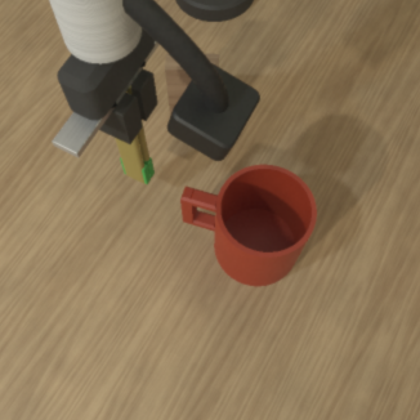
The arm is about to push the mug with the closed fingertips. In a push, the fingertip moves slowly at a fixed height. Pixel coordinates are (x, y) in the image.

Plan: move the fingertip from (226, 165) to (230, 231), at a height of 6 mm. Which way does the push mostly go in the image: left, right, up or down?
down

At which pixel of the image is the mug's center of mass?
(252, 229)

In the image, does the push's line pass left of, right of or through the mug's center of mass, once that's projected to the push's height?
Left of it

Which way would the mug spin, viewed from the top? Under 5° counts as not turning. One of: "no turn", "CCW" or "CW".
CCW
